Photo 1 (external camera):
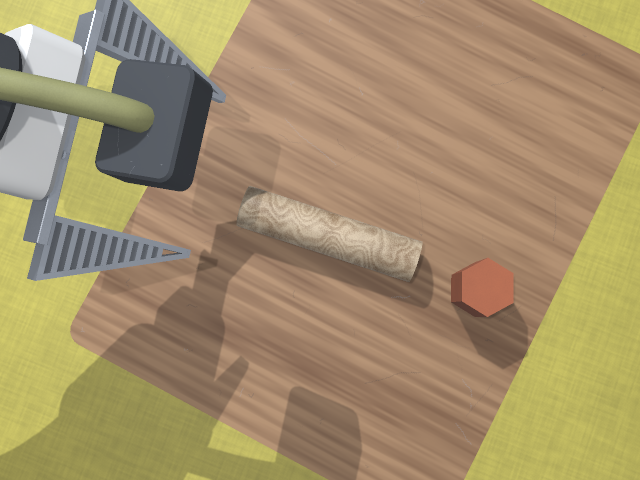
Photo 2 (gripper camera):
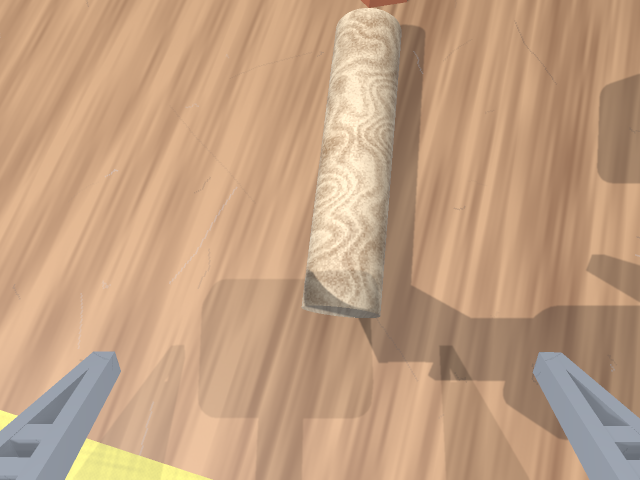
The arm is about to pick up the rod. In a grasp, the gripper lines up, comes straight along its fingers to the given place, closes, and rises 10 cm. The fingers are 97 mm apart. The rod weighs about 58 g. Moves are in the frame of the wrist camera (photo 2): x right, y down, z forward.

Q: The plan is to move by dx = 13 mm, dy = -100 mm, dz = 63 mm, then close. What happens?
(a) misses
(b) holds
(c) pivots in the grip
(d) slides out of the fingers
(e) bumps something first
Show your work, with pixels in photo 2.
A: Open fingertips: (230, 49) and (488, 47)
Their height above the table: 48 mm
Way in: clear.
Between the pads: nothing. They close 21 mm to the side of it.
Answer: a

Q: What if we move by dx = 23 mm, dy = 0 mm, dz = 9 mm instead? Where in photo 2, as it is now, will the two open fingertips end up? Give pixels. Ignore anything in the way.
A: (226, 352) and (609, 353)
